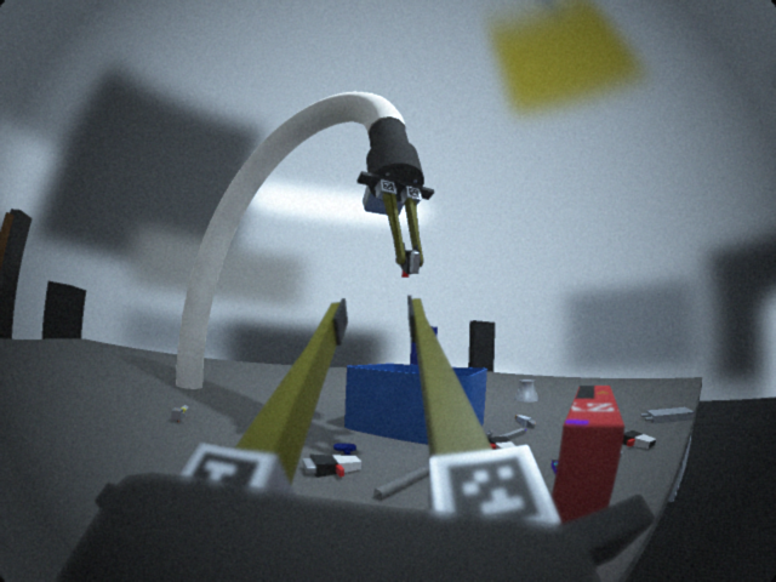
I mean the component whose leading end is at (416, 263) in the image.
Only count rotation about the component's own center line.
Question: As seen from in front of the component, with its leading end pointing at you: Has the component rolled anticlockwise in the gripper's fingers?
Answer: Yes
